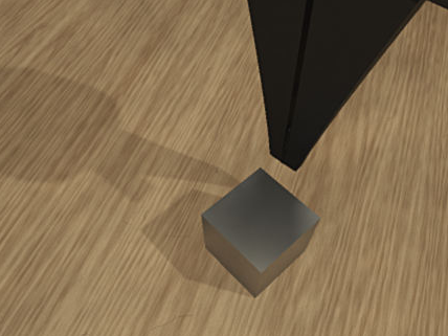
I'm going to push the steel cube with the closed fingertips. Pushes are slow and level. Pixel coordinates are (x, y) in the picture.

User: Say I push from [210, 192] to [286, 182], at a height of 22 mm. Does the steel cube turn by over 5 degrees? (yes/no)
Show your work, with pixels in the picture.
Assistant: In the picture, it goes mostly right.
The center of mass is at [257, 234].
The push's line passes above the center of mass.
Pushing right, above the center of mass, turns it clockwise.
Answer: yes
